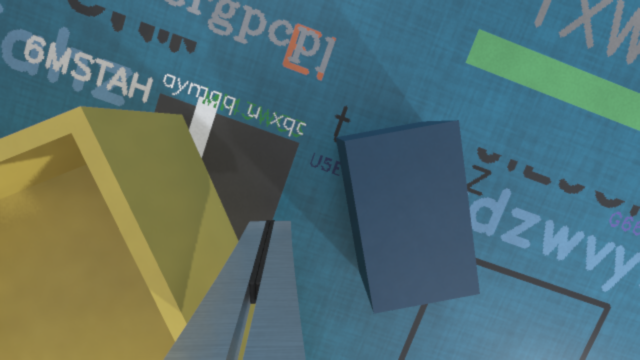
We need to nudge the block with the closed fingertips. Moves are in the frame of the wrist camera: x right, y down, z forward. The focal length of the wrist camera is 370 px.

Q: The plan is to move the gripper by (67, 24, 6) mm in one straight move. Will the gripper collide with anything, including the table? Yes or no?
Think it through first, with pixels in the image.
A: Path of the gripper's tip: (270, 227) to (463, 294)
Height above the table: 13 mm to 13 mm
After 24 mm, a finger hits the block at (368, 270).
Answer: Yes

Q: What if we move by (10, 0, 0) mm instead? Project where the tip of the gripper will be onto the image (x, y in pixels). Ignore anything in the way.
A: (300, 227)

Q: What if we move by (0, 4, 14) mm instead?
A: (275, 234)

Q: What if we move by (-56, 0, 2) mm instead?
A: (108, 226)
